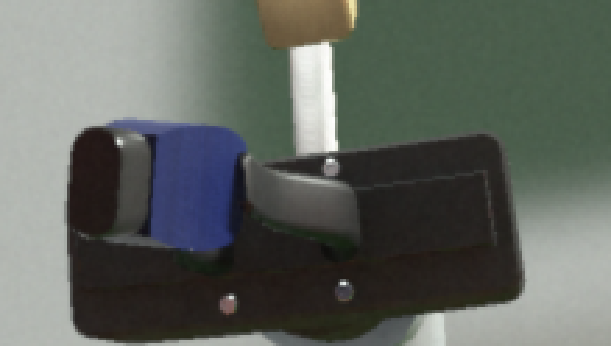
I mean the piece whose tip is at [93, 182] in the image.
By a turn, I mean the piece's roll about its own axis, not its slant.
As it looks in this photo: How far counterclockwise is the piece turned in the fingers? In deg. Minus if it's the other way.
-11.6
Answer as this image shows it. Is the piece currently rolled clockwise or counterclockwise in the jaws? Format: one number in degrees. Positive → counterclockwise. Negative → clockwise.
-11.6
